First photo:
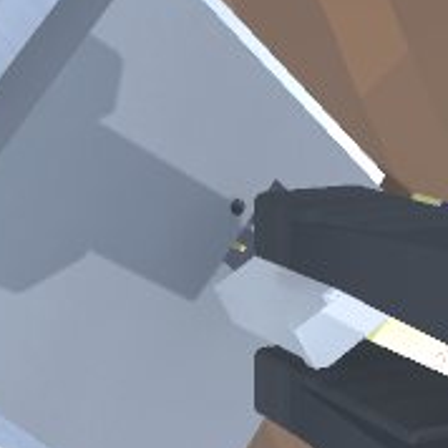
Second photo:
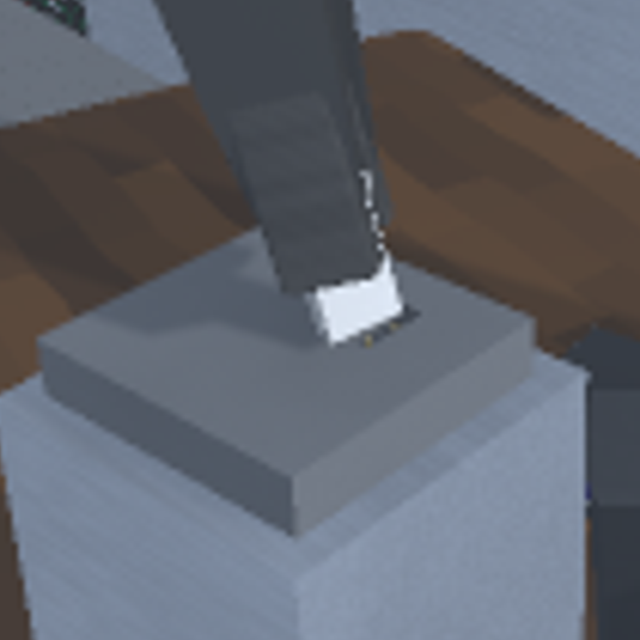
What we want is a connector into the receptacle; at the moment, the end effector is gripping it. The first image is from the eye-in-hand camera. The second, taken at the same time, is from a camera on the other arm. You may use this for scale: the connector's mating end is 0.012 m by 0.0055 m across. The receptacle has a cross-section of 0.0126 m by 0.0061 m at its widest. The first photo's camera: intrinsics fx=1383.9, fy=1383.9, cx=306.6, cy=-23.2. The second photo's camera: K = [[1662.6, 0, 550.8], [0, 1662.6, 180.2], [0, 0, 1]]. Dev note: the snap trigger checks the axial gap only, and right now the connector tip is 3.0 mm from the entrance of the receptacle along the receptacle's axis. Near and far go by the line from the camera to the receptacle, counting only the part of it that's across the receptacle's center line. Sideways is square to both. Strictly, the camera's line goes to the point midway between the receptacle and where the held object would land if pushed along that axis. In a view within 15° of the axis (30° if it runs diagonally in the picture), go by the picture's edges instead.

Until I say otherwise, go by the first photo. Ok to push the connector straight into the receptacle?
Not yet. Tilt the connector's rear end 14° away from the camera, pivoting on its tip. Twist it 20° counterclockwise, as seen from its rear end. Move the connector 5.4 mm up in the image and 0.5 mm away from the camera. Then slide it straight in.
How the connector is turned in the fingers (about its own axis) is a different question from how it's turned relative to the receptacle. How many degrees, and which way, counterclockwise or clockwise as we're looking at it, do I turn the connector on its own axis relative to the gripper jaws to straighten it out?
30 degrees clockwise
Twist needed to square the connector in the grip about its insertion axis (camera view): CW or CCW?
CW
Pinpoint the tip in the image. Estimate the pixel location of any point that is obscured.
(259, 276)
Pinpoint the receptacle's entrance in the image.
(262, 231)
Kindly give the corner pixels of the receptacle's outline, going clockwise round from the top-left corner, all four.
(275, 178), (301, 203), (250, 285), (222, 260)
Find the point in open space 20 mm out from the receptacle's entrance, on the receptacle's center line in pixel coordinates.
(369, 270)
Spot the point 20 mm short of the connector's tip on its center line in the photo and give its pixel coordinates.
(337, 309)
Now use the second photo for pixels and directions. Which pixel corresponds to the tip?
(361, 323)
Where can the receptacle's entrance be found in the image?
(381, 323)
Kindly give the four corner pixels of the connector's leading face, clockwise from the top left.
(318, 334), (388, 303), (403, 312), (333, 345)
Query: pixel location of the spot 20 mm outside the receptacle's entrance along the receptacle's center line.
(375, 210)
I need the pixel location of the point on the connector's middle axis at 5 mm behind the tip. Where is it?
(352, 294)
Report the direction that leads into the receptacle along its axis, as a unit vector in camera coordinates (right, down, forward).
[0.00, 0.89, 0.45]
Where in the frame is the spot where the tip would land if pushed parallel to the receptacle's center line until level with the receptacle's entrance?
(362, 340)
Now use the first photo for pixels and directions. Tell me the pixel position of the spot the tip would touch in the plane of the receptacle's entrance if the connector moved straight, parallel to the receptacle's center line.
(245, 270)
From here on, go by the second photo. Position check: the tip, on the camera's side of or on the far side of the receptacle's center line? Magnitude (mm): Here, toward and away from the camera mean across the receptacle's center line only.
Camera's side, 4.4 mm
